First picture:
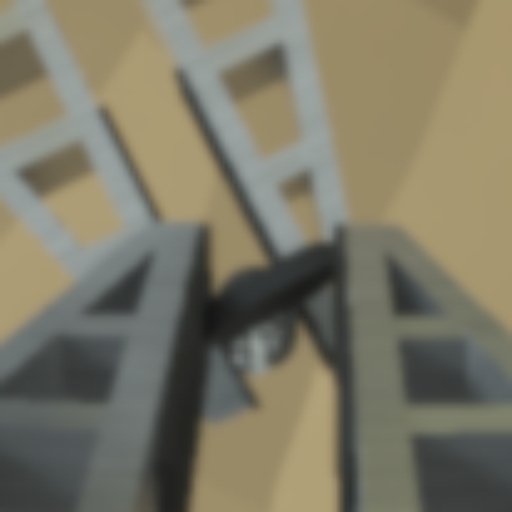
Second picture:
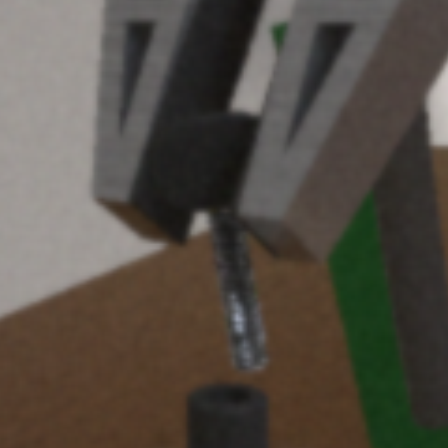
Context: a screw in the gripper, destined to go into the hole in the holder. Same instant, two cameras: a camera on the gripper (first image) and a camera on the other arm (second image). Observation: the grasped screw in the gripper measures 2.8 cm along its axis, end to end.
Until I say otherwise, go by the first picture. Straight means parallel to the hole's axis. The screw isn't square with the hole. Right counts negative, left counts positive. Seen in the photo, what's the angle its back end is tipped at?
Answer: -4°

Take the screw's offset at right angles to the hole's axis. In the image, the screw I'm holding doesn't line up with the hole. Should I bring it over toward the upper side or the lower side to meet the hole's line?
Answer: upper

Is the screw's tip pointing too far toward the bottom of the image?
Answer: Yes

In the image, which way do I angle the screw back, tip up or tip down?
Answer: Tip up
